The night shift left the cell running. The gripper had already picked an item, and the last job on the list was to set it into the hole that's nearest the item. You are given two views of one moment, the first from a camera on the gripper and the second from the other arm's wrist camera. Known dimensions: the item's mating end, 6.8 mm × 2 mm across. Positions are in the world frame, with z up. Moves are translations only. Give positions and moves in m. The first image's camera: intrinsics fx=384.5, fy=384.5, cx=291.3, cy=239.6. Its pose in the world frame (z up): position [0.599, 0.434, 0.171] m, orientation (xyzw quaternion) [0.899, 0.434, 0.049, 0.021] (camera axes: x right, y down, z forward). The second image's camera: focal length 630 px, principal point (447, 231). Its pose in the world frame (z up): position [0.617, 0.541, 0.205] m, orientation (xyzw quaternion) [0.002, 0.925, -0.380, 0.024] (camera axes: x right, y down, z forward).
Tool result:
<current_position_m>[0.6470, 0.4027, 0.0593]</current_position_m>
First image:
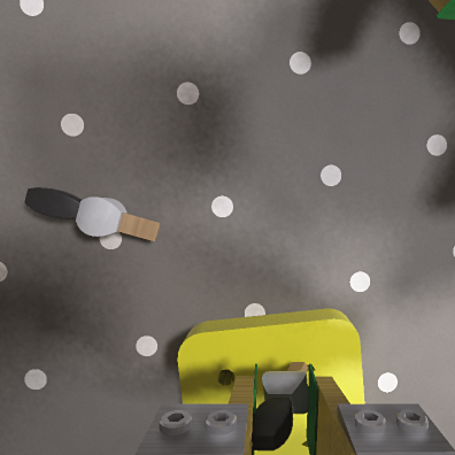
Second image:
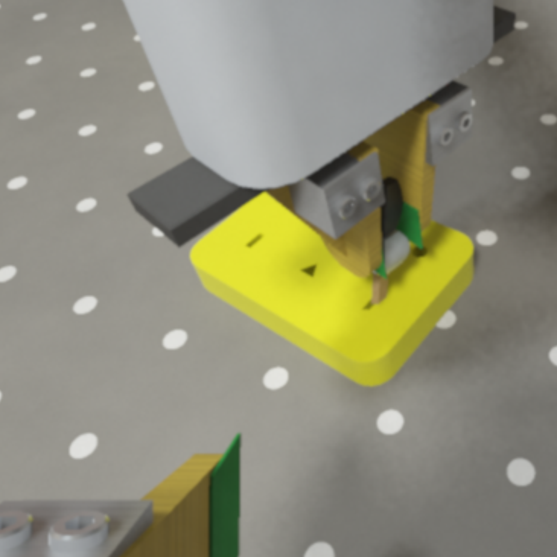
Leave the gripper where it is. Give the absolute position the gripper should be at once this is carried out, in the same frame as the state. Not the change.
[0.6470, 0.4027, 0.0593]
